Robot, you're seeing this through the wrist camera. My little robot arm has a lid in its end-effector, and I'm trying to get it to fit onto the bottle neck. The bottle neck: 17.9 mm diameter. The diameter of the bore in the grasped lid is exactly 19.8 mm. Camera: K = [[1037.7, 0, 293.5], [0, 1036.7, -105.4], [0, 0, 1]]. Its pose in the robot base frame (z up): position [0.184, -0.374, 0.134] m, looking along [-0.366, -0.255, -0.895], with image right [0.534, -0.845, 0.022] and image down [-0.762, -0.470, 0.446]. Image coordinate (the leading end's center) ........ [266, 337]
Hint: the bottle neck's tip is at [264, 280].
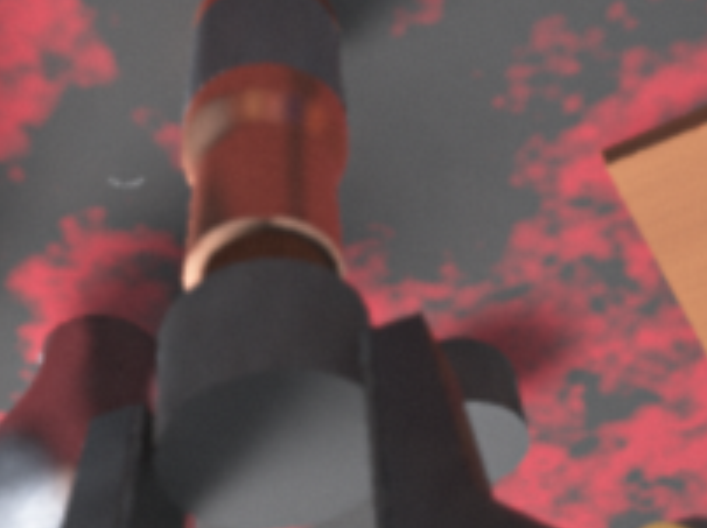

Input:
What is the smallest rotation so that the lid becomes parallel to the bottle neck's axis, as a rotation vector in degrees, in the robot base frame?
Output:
[-2, -3, 0]

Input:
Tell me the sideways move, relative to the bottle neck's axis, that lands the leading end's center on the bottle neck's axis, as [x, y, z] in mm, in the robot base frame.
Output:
[1.2, 1.0, 0.0]

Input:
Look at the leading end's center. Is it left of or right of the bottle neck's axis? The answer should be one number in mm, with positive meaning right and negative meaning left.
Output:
0

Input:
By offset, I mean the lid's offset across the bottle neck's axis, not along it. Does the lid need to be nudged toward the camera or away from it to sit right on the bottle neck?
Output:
Toward it

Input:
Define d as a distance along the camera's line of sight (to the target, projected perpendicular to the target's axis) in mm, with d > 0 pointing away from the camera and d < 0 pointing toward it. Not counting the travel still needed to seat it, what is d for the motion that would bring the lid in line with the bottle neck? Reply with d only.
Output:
-2

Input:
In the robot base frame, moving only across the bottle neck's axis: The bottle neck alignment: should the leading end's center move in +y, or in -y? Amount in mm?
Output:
+y, 1 mm

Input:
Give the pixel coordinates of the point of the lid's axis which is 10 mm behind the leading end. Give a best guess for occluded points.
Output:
[273, 420]

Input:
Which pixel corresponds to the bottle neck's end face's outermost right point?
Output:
[344, 280]

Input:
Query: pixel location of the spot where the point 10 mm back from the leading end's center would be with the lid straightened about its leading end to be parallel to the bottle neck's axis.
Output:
[266, 421]
